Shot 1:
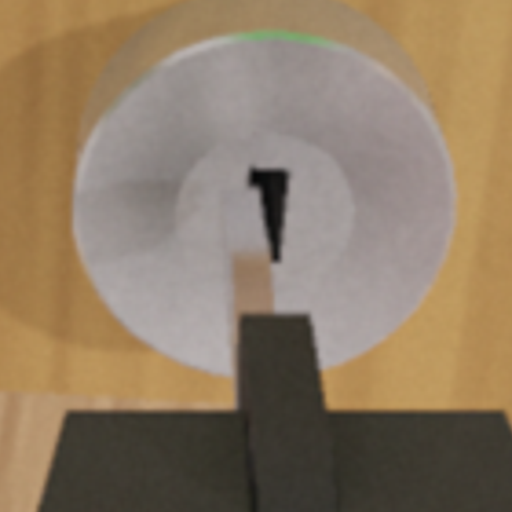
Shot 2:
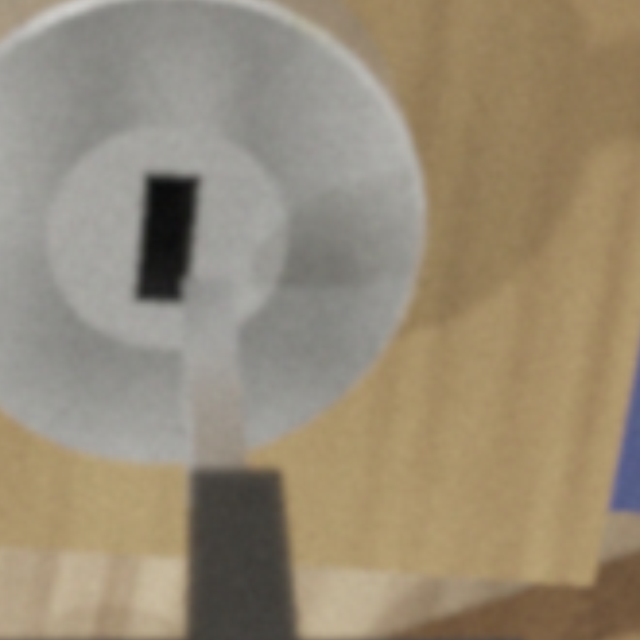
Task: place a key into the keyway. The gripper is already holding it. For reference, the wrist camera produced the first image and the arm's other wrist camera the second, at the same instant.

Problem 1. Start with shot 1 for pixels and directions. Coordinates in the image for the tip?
(238, 201)
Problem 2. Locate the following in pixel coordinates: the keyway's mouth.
(264, 215)
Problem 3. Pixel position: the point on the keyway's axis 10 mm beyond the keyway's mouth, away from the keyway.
(271, 278)
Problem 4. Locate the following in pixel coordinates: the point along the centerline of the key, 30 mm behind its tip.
(262, 420)
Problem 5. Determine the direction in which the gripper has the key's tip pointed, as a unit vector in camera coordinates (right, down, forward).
[-0.02, -0.47, 0.88]
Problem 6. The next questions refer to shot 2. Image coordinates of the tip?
(206, 314)
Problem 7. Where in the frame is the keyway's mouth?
(166, 239)
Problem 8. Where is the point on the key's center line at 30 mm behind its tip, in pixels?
(222, 608)
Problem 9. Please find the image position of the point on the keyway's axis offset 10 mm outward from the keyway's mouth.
(170, 315)
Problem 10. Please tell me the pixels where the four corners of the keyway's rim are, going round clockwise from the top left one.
(144, 170), (201, 174), (188, 305), (133, 301)
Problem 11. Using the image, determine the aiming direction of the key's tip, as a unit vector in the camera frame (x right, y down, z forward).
[0.02, -0.49, 0.87]
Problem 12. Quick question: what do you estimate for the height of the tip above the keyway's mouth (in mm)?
3.6 mm
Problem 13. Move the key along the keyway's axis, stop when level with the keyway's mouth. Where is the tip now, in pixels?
(203, 287)
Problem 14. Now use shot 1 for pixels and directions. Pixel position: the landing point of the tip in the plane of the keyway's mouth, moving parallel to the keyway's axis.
(237, 180)
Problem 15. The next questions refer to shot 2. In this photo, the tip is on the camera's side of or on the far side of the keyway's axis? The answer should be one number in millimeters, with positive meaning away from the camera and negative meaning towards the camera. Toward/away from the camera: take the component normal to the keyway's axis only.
3.0
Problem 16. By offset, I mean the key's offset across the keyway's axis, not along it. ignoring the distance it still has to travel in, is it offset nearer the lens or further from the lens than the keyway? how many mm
further from the lens, 3.0 mm
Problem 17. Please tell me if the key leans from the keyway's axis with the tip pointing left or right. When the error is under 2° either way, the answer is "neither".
neither
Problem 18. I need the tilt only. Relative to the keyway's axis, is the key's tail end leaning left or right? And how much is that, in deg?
left, 1°
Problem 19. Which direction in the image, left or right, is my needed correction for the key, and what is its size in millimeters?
Left, 1.8 mm
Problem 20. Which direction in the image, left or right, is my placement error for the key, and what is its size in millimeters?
Right, 1.8 mm
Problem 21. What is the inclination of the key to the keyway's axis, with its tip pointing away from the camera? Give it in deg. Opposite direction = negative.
0
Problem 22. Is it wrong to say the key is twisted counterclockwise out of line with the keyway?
No
